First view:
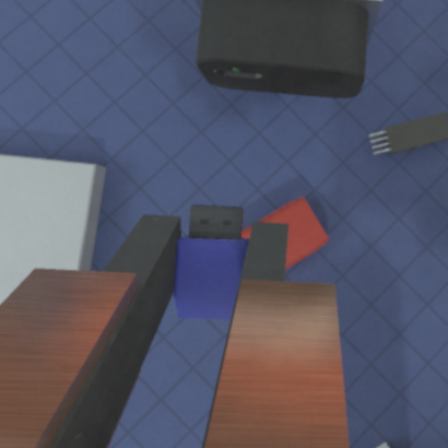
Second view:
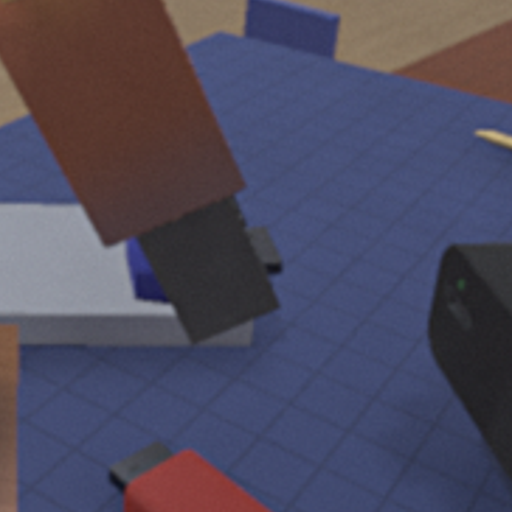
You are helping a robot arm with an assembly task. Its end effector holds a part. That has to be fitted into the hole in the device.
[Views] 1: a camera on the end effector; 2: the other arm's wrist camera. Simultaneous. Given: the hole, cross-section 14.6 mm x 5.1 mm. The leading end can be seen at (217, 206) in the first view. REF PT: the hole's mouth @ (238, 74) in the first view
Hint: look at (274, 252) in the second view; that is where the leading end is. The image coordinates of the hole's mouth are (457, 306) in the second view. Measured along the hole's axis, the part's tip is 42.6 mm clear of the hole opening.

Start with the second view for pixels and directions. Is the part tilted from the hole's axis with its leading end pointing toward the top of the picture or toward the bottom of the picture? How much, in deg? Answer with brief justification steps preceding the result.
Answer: Leading end at (274, 252)
30 mm back along its center line: (132, 264)
If it were straight, that would be at (132, 253)
The difference has a component of 11.2 px toward the bottom of the picture
At about 4.86 px/mm, that's 11.2 / 4.86 = 2.3 mm
Its rear end leans asin(2.3 / 30) = 4° that way, so its leading end points toward the top of the picture
So: Up, 4°
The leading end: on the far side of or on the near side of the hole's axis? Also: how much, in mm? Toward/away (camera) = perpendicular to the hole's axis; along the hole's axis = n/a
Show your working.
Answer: The second view: leading end at (274, 252), hole at (457, 306)
The first view: leading end at (217, 206), hole at (238, 74)
Let g be the gap along the axis, d the offset away from the second view's camera, and s the offset downward in the second view
s ≈ -11.7 mm
In the second view it looks 35.5 mm out along the axis: 0.91 g + 0.42 d + 0.01 s = 35.5
In the first view it looks -2.3 mm across the axis (right is positive): -0.75 d + 0.66 s = -2.3
Solving: g = 42.5 mm, d = -7.2 mm
So: Near side, 7.2 mm
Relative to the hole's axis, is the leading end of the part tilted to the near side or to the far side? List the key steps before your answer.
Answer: If it were straight, the part would be seen about 75° from end-on
It's seen about 77° from end-on
Its rear end leans 77 - 75 = 2° to the far side, so its leading end points to the near side
So: Near side
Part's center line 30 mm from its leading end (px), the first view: (210, 313)
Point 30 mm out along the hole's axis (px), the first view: (230, 167)
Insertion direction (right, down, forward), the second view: [1.00, 0.01, 0.10]
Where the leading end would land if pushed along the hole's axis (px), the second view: (469, 251)
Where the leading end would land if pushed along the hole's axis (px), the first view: (231, 60)
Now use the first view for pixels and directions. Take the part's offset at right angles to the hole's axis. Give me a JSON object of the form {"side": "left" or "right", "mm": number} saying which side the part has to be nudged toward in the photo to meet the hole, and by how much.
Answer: {"side": "right", "mm": 2.4}
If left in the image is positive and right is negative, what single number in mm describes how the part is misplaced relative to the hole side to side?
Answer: +2.4 mm
